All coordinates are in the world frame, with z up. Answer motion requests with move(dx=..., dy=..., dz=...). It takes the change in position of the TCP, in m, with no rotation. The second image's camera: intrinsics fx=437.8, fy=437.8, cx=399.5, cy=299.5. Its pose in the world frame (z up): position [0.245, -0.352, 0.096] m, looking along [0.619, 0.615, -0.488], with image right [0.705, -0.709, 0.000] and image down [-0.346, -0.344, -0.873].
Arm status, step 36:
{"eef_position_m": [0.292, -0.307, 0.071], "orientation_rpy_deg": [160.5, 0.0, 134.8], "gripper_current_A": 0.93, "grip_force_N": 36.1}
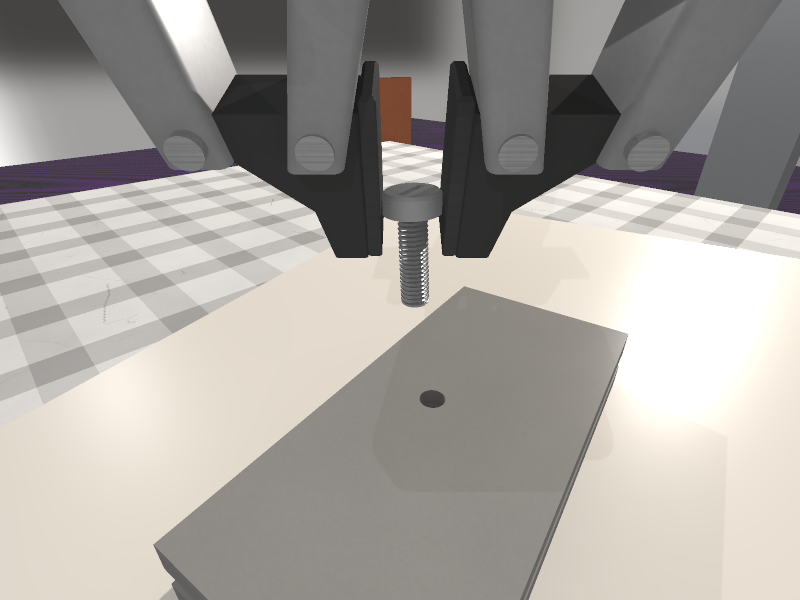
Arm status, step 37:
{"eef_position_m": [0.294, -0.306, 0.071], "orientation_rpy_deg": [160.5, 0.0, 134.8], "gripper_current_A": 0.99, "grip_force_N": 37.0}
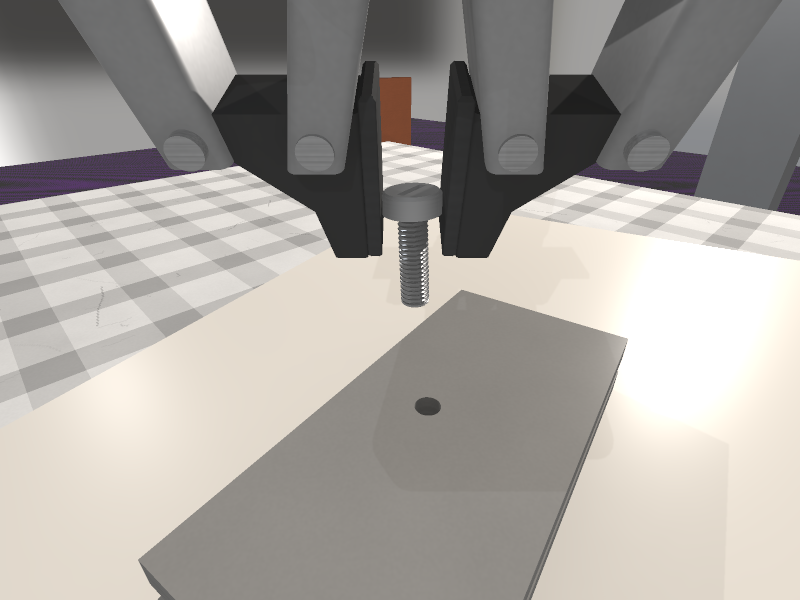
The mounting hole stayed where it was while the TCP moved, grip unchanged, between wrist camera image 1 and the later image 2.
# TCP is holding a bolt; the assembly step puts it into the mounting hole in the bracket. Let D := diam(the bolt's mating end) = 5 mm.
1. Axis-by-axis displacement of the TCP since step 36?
[0.002, 0.001, 0.000]
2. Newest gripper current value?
0.99 A
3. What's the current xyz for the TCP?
[0.294, -0.306, 0.071]
